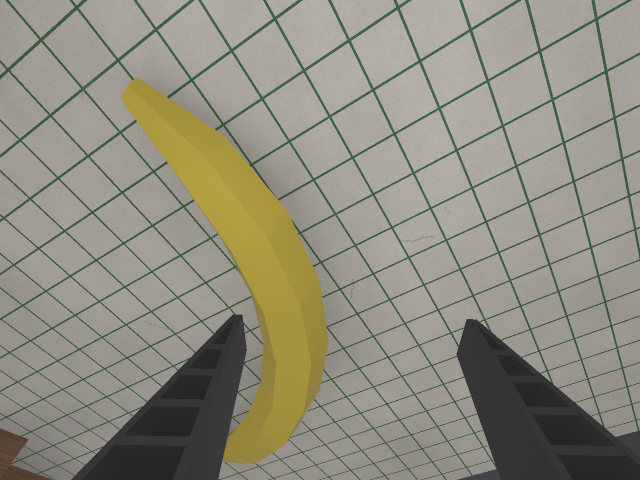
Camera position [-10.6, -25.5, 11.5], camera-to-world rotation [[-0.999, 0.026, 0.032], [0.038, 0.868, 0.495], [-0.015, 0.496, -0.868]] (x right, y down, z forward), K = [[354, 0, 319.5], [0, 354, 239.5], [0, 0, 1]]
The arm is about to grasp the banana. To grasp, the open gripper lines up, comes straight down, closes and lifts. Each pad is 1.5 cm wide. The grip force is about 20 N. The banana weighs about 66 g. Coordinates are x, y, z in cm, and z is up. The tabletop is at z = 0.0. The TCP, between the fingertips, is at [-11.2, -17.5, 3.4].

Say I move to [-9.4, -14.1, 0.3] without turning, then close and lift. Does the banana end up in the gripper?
Yes.

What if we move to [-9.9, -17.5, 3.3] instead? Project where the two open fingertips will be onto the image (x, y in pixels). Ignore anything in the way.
[202, 330] and [415, 334]

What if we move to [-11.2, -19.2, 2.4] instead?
[243, 268] and [458, 272]

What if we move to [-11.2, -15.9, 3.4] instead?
[251, 367] and [453, 372]

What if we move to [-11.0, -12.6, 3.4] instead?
[256, 427] and [434, 431]

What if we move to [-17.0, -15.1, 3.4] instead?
[425, 381] and [624, 385]
